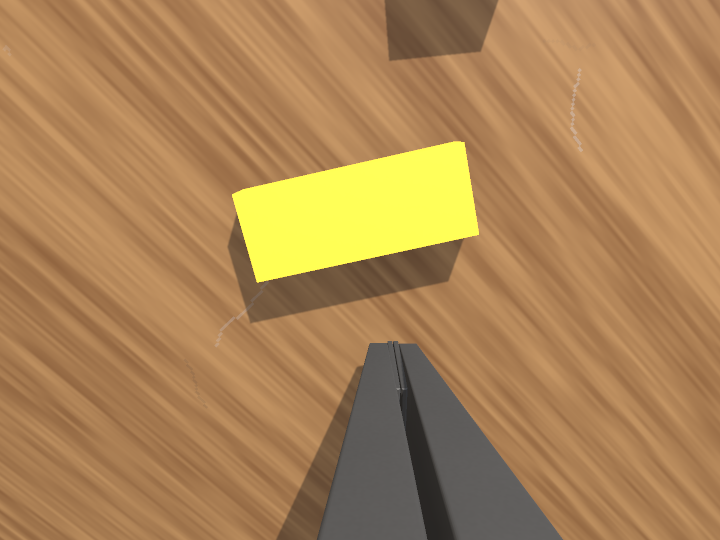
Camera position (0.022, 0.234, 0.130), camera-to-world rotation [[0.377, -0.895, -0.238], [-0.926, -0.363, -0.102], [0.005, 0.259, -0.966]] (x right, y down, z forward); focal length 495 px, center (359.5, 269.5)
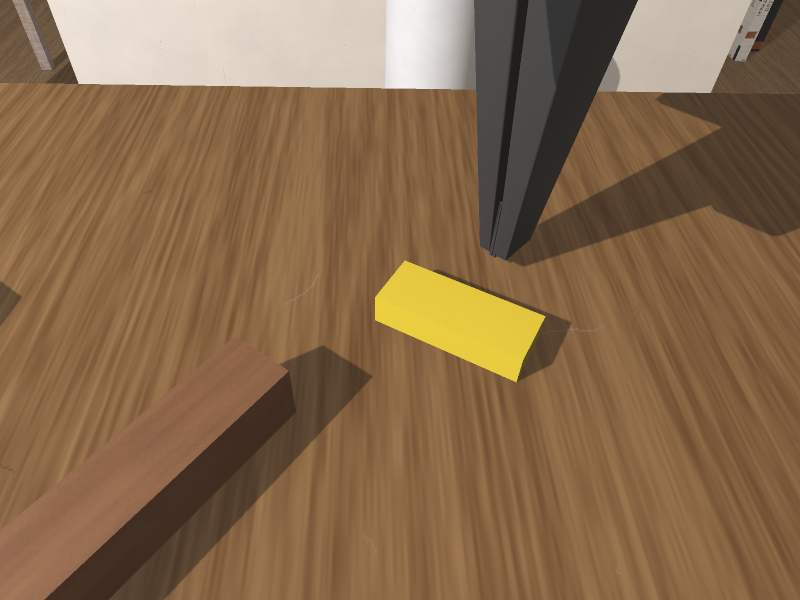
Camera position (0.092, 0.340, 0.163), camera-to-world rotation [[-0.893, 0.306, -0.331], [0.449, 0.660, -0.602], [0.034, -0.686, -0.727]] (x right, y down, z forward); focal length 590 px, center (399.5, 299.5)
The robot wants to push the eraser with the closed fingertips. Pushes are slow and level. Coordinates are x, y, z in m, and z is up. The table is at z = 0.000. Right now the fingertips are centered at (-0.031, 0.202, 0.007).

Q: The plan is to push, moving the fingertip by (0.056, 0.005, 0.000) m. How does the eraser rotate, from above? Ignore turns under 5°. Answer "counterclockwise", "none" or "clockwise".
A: counterclockwise
